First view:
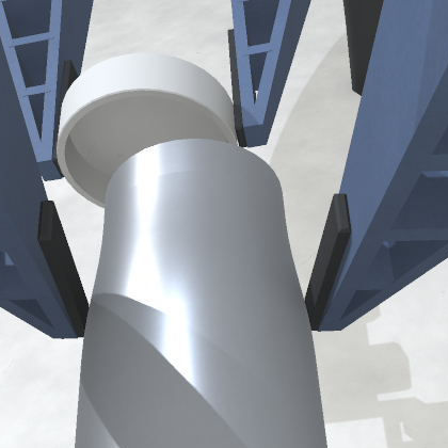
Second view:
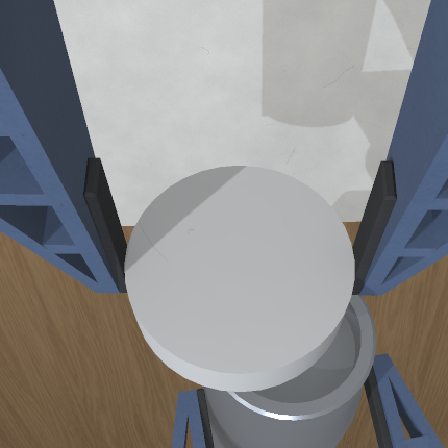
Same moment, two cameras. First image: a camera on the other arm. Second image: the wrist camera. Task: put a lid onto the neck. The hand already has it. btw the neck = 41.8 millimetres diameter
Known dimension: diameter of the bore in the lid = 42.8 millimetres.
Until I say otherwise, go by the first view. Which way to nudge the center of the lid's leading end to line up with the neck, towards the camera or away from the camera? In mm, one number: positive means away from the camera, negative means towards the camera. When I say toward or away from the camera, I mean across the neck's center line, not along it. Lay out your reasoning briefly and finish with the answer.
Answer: The first view: leading end at x=148, y=160, neck at x=194, y=200
The second view: leading end at x=239, y=288, neck at x=291, y=333
Let g be the gap along the axis, d the offset away from the first view's camera, and s the offset to the right in the first view
s ≈ -11.3 mm
In the first view it looks 10.6 mm out along the axis: 0.75 g - 0.66 d - 0.03 s = 10.6
In the second view it looks 7.5 mm out along the axis: 0.35 g + 0.84 d + 0.41 s = 7.5
Solving: g = 19.3 mm, d = 6.4 mm
Final answer: -6.4
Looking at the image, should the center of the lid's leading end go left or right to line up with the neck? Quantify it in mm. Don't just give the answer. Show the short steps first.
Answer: Leading end at x=148, y=160, neck at x=194, y=200
Gap along the axis ≈ 19.2 mm
Pushed straight on, it lands at x=147, y=217
Its miss has a component of 47.1 px left
Scale that way ≈ 4.16 px/mm
Offset = 47.1 / 4.16 = 11.3 mm
Final answer: 11.3 mm right
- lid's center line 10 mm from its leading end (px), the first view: x=149, y=133
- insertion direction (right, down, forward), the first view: [0.04, 0.83, -0.56]
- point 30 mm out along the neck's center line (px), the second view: x=301, y=283
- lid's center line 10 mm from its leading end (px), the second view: x=240, y=268
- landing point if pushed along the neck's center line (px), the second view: x=239, y=319
